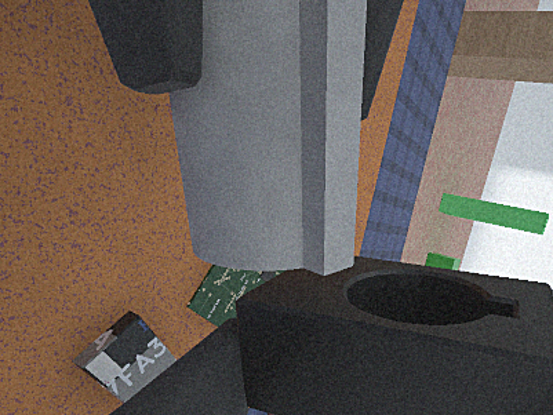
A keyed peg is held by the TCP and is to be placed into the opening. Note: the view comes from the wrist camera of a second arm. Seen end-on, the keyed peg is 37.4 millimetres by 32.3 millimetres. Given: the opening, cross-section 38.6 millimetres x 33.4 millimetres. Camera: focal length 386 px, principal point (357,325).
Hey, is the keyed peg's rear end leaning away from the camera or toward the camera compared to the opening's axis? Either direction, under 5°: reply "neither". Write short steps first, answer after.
If it were straight, the keyed peg would be seen about 75° from end-on
It's seen about 73° from end-on
Its rear end leans 75 - 73 = 2° toward the camera, so its leading end points away from the camera
Answer: neither
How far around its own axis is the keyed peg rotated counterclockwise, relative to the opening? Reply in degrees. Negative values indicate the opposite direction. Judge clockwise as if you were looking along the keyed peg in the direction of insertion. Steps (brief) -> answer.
Across its leading end, its midline runs from (204,260) to (320,233)
Matched to the opening, that would run from (225,267) to (302,229)
So it's rolled about 21° clockwise
Answer: -21
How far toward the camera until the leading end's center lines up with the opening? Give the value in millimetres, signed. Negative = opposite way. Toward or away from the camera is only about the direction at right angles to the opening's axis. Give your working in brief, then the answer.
Leading end at (269,245), opening at (417,292)
Gap along the axis ≈ 9.7 mm
Pushed straight in, it lands at (272,285)
Its miss has a component of 1.5 px away from the camera
Scale that way ≈ 1.51 px/mm
Offset = 1.5 / 1.51 = 1.0 mm
Answer: 1.0
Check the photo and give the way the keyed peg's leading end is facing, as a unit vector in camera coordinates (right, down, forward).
[-0.05, 0.88, 0.48]
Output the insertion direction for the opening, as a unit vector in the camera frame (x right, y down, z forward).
[-0.04, 0.90, 0.44]
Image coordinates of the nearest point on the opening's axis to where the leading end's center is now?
(421,252)
